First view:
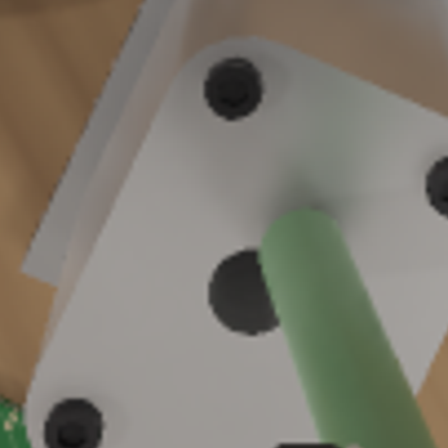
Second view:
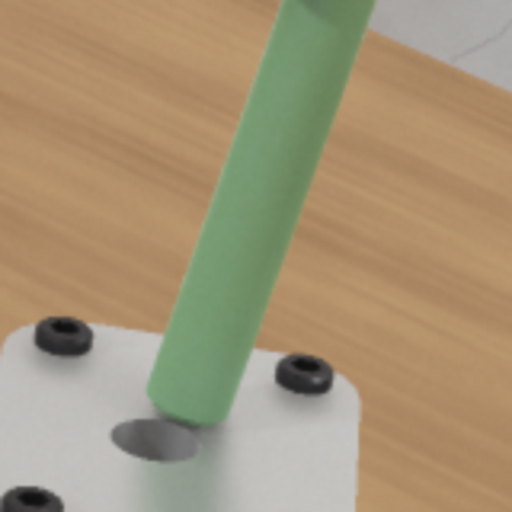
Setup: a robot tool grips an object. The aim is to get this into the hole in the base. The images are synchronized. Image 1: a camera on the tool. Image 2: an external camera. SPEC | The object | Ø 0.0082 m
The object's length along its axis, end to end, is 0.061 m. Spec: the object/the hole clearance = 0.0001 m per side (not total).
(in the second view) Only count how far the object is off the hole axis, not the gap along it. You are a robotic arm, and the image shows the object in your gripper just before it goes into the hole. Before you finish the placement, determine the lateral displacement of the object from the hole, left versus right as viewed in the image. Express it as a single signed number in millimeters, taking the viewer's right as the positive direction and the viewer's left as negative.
+2 mm
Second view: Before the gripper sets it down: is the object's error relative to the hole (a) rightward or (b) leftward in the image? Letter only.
a
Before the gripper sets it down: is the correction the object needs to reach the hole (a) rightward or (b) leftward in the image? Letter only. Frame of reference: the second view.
b
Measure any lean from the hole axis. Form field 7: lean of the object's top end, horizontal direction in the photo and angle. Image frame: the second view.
Right, 9°
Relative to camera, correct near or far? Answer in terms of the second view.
Near
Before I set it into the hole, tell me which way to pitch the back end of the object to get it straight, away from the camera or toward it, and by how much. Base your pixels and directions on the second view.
Toward the camera by 3°
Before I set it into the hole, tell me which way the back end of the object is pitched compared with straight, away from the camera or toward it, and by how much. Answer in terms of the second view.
Away from the camera by 3°
